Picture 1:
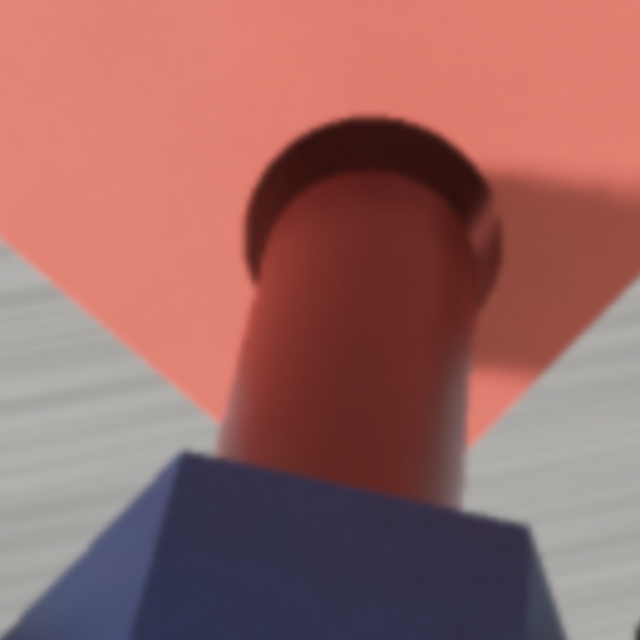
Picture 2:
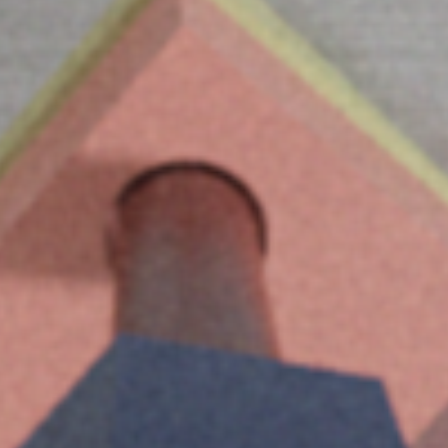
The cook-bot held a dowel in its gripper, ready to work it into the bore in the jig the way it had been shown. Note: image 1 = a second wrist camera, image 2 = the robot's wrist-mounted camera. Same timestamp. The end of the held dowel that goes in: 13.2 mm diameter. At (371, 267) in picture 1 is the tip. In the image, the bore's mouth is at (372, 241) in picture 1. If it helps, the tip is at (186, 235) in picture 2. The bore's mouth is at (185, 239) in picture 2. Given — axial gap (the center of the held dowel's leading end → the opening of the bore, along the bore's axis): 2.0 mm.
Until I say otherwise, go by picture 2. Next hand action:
It's lined up and straight, so slide it straight in.
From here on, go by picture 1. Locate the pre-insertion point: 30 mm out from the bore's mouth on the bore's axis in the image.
(344, 418)
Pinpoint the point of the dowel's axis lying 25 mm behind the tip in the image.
(347, 416)
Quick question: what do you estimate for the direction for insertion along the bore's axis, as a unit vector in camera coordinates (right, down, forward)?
[0.03, -0.40, 0.91]
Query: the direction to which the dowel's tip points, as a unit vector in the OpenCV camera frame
[0.03, -0.40, 0.91]
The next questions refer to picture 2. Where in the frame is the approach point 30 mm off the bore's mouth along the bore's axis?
(193, 349)
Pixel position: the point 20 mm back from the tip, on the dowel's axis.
(190, 304)
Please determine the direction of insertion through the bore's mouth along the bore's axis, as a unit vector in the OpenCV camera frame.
[0.00, -0.31, 0.95]
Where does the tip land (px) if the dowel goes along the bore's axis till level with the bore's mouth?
(185, 229)
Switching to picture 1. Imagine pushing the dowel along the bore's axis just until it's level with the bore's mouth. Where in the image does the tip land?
(372, 256)
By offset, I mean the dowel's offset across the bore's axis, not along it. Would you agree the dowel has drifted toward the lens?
No
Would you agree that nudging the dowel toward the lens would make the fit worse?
No
